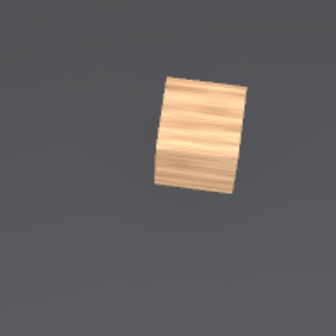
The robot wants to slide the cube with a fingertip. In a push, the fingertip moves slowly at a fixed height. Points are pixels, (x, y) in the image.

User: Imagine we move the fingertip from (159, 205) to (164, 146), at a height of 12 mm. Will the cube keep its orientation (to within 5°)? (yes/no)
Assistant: no

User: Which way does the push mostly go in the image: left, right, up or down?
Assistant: up
